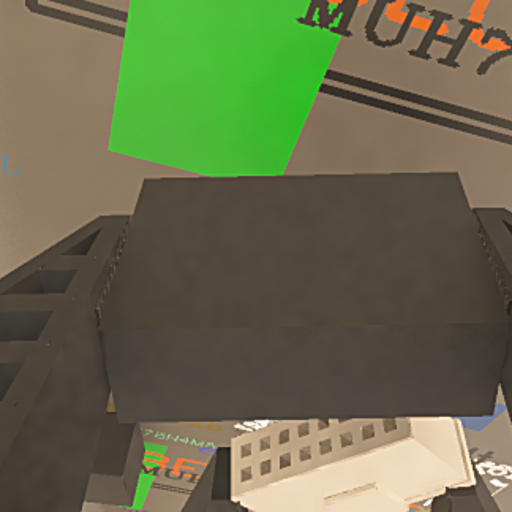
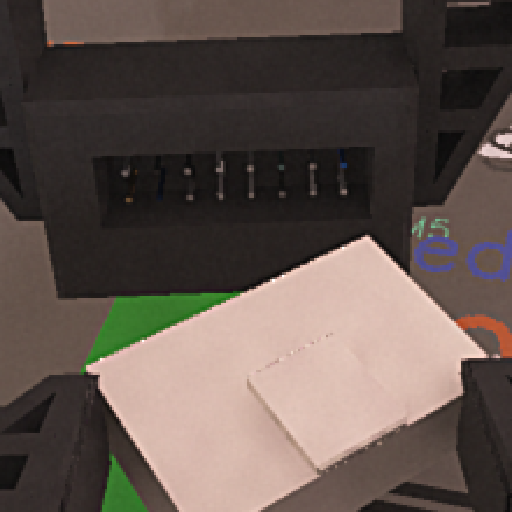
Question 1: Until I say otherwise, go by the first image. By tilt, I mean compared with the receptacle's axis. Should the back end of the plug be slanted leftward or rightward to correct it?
It should be slanted leftward.
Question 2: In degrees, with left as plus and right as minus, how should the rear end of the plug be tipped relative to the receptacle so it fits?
+32°
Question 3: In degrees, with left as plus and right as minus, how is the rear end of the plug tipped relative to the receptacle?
-32°
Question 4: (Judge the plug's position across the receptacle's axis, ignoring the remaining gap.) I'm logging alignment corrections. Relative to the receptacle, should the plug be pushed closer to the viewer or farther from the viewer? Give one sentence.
It should be pushed closer to the viewer.
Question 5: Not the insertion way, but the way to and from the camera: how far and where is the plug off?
2.7 mm too far from the camera
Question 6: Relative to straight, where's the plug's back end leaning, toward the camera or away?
It's leaning away from the camera.
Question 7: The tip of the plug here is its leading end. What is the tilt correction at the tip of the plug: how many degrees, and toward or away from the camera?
13° away from the camera
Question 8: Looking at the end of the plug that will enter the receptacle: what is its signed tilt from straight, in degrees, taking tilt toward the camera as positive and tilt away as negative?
13°
